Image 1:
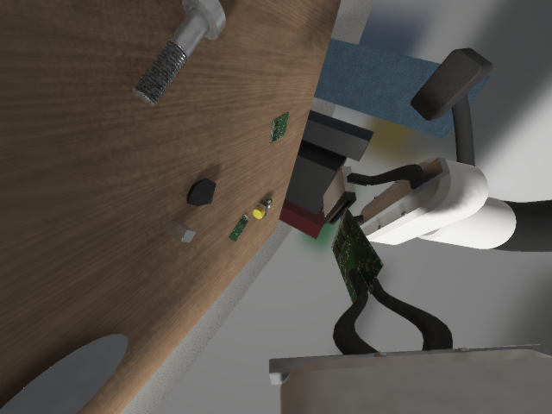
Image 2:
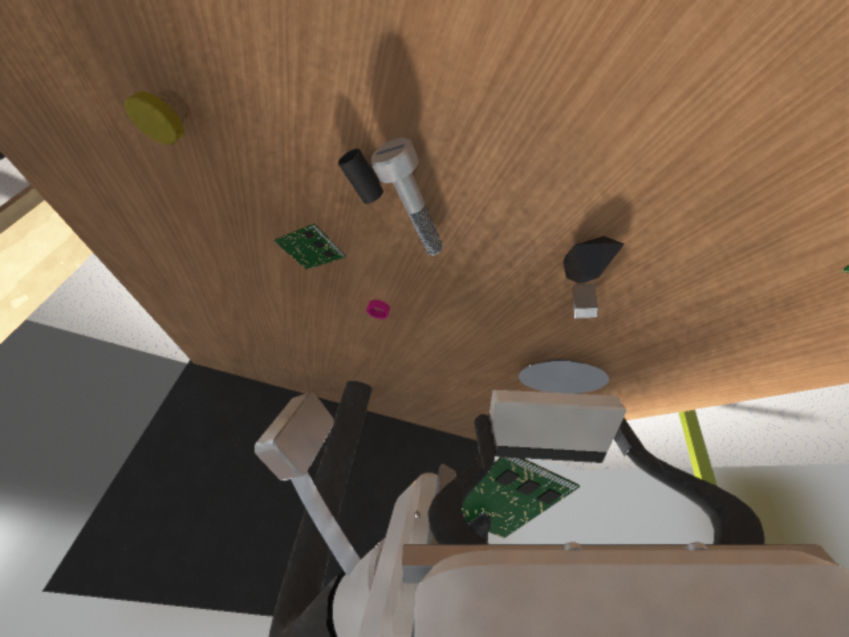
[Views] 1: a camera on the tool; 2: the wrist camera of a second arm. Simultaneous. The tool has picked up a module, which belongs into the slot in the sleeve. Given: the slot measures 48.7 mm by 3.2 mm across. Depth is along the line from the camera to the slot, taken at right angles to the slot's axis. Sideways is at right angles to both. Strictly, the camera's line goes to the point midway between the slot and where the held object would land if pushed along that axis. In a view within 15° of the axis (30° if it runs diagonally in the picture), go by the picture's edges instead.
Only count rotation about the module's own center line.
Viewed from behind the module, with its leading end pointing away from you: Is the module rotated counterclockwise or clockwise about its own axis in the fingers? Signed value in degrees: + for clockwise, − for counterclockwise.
9
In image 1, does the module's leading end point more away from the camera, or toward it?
away
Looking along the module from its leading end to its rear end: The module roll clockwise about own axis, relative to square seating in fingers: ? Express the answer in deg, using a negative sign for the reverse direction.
-9
